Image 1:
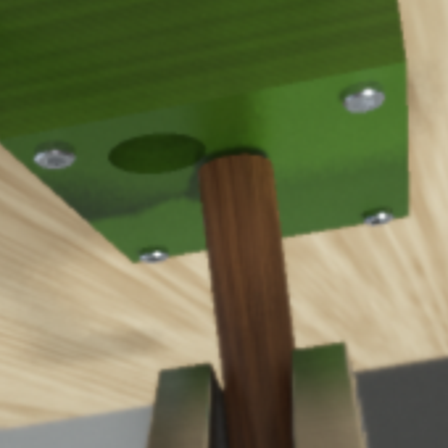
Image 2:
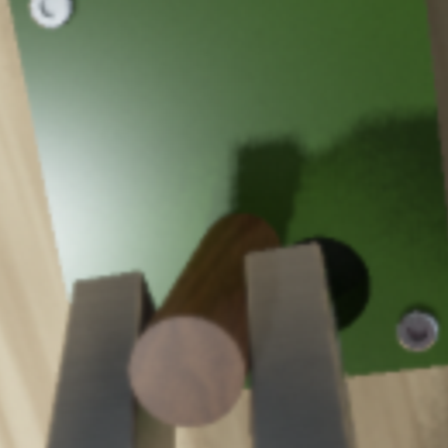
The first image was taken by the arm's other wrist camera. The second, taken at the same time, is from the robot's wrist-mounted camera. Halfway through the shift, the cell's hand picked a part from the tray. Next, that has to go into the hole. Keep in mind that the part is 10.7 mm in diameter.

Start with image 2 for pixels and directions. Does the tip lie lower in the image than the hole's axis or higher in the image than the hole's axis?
higher

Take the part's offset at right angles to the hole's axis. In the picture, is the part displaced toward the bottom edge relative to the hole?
No

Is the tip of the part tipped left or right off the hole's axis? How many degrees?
0.0°
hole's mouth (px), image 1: [157, 154]
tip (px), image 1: [235, 170]
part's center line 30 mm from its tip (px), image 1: [261, 380]
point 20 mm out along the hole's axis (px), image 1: [173, 298]
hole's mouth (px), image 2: [319, 286]
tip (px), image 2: [240, 253]
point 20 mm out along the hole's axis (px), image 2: [313, 328]
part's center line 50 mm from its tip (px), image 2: [187, 371]
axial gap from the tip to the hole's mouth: 2 mm
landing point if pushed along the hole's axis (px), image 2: [241, 250]
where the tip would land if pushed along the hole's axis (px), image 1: [233, 158]
